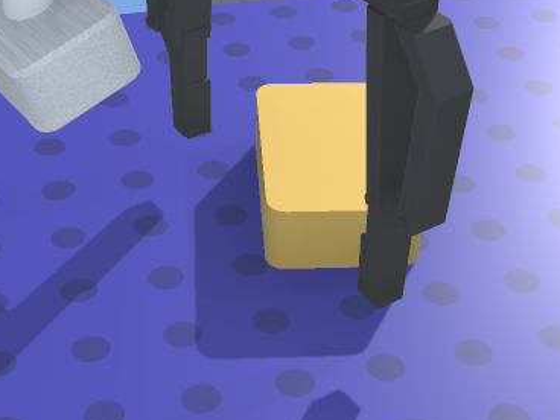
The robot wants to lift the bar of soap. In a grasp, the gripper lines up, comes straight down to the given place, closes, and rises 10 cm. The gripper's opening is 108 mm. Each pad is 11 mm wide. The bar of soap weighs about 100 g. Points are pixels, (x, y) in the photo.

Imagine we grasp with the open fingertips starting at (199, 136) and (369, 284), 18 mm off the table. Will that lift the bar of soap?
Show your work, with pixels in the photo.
Way in: clear.
The fingers overlap it by 8 mm from their tips.
They meet a corner or a slope.
That's too steep for friction to hold.
Answer: No.
